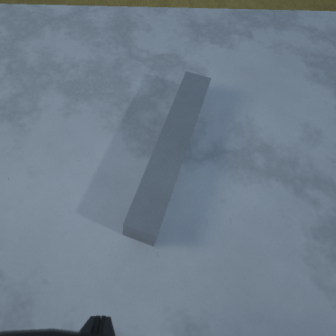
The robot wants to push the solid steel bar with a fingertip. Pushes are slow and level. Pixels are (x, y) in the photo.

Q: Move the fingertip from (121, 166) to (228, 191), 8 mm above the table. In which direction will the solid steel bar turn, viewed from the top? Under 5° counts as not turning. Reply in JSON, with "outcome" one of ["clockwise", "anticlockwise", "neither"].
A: {"outcome": "anticlockwise"}
